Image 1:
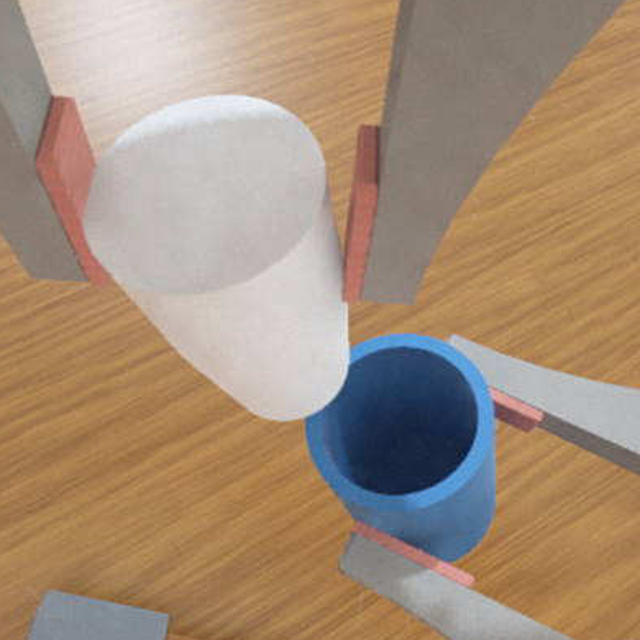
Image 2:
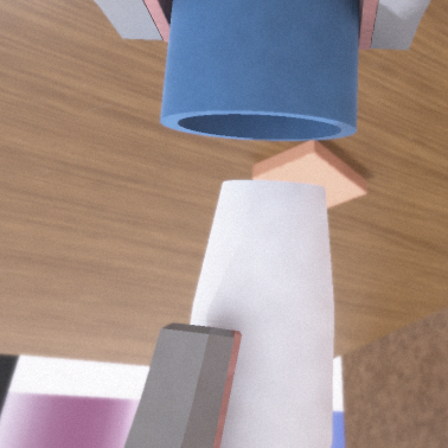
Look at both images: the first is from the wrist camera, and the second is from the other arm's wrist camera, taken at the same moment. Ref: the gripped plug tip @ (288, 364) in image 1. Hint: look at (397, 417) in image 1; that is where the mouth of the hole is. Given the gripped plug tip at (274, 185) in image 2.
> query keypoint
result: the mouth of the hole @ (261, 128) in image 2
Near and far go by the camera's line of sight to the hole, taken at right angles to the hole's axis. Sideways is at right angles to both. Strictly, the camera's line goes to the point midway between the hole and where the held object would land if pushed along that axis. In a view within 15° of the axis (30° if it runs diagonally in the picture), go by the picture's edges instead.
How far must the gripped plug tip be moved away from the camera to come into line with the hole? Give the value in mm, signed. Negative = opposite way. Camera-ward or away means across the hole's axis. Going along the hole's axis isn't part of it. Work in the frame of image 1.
-12.8
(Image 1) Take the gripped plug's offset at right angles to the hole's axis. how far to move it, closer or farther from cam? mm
closer, 12.8 mm
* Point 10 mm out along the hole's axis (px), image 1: (389, 392)
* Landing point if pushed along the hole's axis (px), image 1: (301, 385)
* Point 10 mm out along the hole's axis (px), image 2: (257, 192)
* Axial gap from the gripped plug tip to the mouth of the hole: 8.1 mm
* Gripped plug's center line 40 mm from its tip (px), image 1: (208, 200)
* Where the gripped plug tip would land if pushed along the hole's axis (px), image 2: (277, 142)
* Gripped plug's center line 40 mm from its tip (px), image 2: (255, 425)
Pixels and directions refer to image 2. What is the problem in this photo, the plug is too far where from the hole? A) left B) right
B
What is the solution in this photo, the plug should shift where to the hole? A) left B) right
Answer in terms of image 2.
A
